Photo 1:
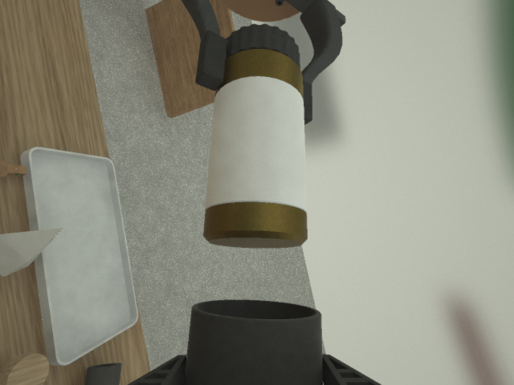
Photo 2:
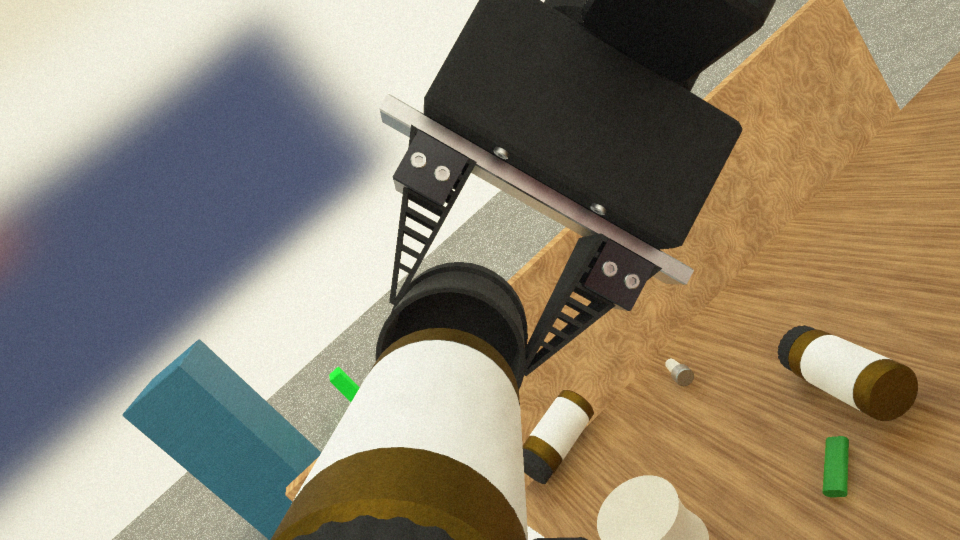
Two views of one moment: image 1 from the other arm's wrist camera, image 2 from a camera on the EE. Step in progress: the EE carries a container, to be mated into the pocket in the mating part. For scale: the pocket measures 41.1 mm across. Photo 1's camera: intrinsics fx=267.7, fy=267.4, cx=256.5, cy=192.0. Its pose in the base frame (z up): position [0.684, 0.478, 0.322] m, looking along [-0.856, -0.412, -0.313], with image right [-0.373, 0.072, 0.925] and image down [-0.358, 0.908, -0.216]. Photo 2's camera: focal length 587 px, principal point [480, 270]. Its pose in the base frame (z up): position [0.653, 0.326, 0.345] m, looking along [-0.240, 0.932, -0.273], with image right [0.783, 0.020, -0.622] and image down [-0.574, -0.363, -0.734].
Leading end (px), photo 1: [255, 243]
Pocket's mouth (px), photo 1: [256, 307]
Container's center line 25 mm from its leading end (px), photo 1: [256, 181]
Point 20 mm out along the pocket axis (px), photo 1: [259, 249]
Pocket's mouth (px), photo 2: [450, 360]
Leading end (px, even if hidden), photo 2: [442, 398]
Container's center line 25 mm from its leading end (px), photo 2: [431, 448]
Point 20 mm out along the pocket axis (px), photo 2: [442, 385]
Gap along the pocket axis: 22.2 mm
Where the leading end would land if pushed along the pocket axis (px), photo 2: [451, 369]
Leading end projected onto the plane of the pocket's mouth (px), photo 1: [252, 306]

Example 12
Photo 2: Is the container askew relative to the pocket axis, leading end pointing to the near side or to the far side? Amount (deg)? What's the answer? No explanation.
2° to the near side

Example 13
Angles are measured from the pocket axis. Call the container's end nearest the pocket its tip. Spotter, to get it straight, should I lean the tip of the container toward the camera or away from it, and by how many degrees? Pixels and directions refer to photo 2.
Away from the camera, 2°

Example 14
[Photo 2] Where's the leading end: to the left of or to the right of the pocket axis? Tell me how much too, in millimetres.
0.9 mm right

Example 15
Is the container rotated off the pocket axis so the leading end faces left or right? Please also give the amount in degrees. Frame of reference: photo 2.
1° left

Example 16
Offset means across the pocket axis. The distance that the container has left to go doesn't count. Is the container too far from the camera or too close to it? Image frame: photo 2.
Too far from the camera, by 2.5 mm.

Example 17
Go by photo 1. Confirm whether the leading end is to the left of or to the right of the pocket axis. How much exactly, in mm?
1.5 mm left

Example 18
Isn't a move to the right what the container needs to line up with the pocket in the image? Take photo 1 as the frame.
Yes
